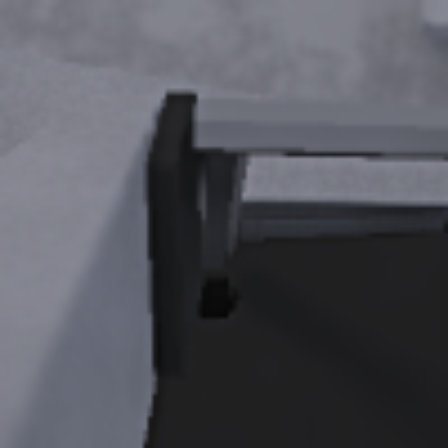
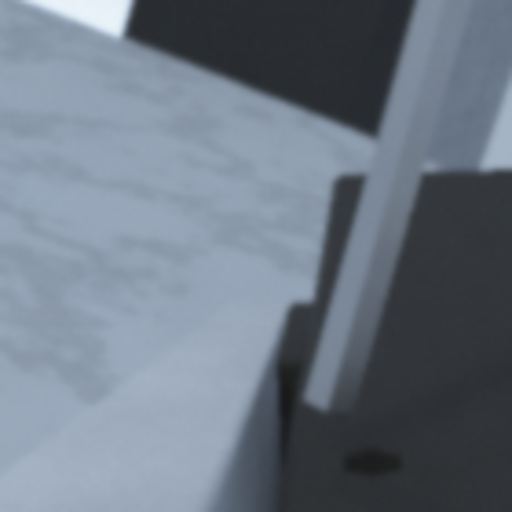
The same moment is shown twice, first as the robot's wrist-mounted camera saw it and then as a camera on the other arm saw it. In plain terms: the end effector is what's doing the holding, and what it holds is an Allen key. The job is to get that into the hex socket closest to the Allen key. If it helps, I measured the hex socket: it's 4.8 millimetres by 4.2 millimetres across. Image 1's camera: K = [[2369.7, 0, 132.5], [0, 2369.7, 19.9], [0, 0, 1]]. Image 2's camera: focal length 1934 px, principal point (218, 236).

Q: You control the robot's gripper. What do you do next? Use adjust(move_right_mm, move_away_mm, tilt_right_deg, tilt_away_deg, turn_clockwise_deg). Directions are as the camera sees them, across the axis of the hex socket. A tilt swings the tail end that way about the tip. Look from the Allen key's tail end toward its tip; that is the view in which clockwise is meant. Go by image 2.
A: adjust(3.1, -0.3, -18, -3, -3)
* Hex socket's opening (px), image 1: (215, 297)
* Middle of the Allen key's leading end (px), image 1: (212, 250)
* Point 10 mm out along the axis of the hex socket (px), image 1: (207, 254)
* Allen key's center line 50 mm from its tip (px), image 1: (220, 166)
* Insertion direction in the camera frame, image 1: [0.10, 0.51, 0.86]
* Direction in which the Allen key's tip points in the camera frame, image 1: [0.02, 0.22, 0.97]
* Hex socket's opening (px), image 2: (373, 461)
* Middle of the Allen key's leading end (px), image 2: (328, 405)
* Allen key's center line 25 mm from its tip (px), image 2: (423, 74)
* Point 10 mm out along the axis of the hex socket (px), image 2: (367, 332)
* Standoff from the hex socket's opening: 4.4 mm
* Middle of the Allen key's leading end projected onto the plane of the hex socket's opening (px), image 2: (331, 461)
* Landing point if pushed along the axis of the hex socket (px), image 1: (215, 269)
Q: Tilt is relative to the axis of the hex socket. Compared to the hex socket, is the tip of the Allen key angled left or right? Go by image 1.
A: Left.
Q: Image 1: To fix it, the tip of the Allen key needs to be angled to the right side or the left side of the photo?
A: It needs to be angled to the right side.
